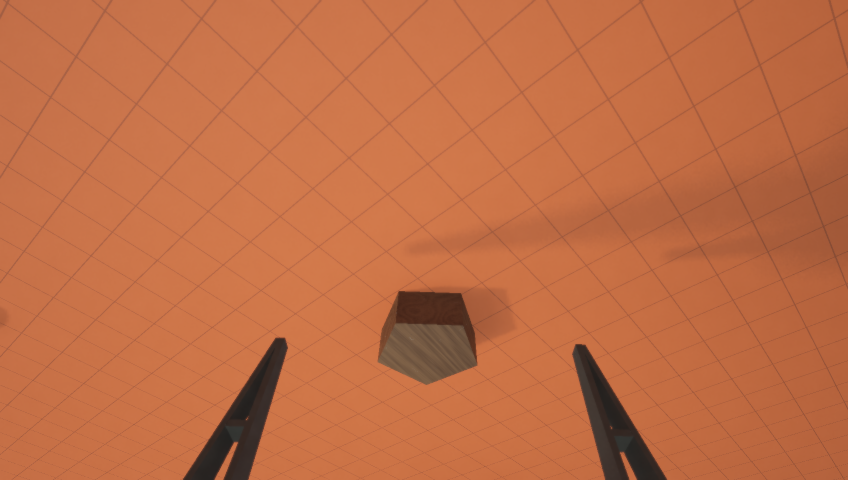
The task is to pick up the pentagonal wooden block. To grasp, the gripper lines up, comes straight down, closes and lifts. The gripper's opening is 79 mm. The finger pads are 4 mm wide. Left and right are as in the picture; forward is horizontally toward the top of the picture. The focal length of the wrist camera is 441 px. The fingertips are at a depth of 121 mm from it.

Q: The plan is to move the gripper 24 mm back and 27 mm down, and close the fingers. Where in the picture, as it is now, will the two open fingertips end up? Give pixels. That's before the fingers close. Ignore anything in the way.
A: (318, 324) and (540, 328)

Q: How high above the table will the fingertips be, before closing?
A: 6 mm

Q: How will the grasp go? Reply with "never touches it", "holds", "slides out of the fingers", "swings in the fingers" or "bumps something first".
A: holds

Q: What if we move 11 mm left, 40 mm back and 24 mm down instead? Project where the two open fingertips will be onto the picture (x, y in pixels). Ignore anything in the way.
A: (295, 360) and (506, 365)

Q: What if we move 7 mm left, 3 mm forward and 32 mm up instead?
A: (210, 452) and (577, 462)

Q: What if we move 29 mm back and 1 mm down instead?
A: (304, 400) and (554, 406)

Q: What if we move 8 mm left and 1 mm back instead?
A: (258, 343) and (543, 350)

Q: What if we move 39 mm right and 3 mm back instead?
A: (426, 351) and (712, 358)
